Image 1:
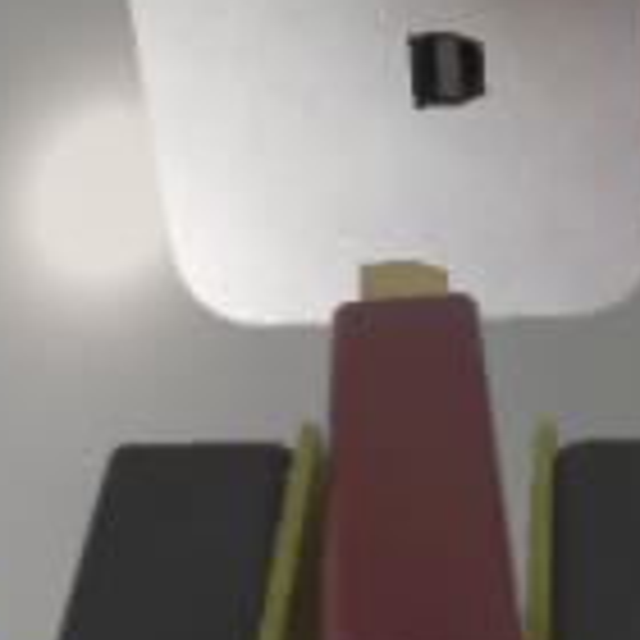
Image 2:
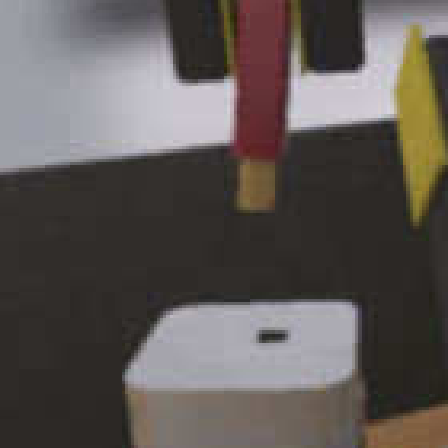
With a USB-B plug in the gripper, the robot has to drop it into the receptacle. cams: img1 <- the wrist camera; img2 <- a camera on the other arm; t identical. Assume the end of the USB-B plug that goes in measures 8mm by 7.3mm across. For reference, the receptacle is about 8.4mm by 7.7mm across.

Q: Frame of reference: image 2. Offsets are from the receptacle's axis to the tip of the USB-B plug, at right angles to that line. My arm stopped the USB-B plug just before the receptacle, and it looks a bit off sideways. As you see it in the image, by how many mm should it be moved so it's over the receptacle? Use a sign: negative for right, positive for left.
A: -1.2 mm

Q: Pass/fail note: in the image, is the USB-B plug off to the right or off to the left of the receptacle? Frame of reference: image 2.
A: Off to the left

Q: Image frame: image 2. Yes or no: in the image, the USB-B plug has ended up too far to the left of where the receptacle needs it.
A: Yes

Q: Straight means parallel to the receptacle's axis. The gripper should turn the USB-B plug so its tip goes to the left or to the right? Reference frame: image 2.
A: So the tip goes to the right.

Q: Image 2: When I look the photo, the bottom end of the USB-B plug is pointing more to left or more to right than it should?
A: left

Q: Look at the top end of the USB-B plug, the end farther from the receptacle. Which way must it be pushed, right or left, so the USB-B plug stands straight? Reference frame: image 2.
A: Left

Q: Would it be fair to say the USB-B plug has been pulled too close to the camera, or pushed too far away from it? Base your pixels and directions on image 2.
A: pulled
